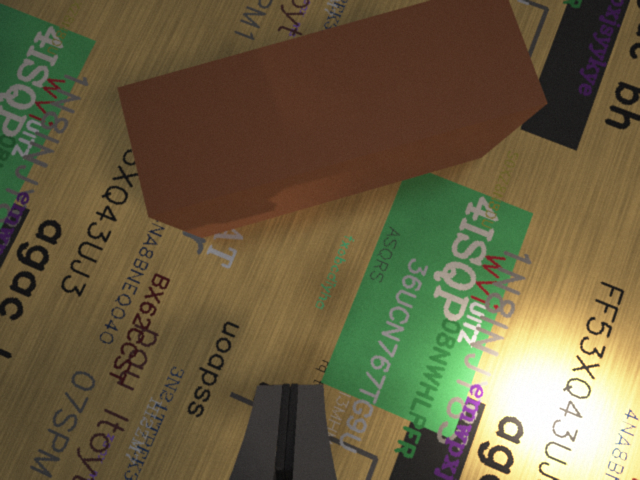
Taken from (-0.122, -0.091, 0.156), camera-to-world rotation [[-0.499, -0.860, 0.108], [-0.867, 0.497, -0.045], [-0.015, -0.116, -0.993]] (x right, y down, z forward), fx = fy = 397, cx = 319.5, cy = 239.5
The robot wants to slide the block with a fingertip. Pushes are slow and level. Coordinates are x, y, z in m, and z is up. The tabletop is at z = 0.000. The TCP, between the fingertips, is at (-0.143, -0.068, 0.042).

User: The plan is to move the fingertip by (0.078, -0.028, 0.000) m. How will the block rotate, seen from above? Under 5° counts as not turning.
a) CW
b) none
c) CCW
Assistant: a
